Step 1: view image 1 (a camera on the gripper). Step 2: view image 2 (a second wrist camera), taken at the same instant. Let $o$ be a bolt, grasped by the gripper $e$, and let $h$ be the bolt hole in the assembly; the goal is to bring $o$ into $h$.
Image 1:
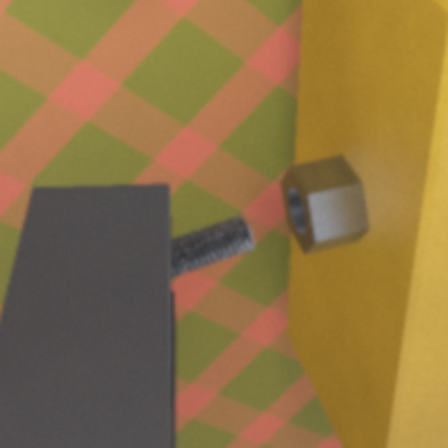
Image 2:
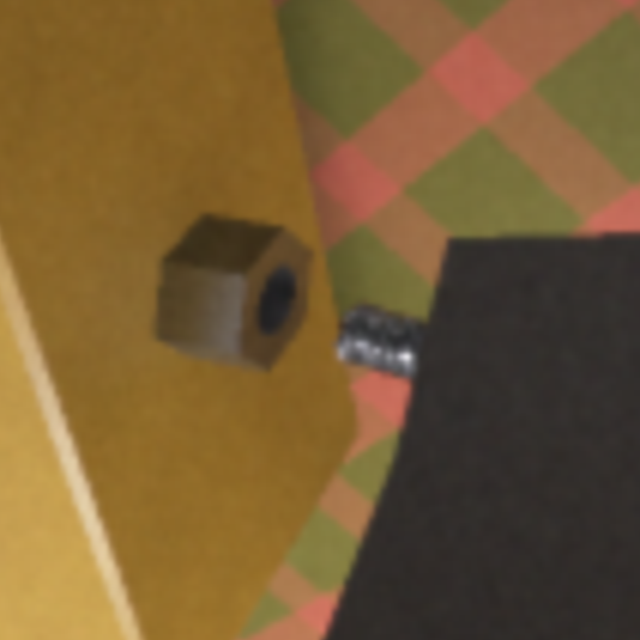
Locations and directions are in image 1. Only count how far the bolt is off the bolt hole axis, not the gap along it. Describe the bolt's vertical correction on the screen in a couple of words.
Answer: Move it up

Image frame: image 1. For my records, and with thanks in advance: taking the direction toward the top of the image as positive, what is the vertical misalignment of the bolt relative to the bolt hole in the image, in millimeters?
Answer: -1.4 mm

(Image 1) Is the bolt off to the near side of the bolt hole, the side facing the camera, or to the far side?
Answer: near

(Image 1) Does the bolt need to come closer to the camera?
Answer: No.

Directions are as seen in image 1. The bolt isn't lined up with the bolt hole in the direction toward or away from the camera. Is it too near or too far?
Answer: Too near

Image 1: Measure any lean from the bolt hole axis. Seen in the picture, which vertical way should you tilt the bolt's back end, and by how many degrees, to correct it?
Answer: Up, 5.7°

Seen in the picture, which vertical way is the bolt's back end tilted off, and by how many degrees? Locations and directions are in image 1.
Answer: Down, 5.7°

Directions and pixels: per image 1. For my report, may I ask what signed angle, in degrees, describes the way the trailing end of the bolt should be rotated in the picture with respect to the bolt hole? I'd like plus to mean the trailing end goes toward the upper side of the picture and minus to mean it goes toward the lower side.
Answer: +5.7°
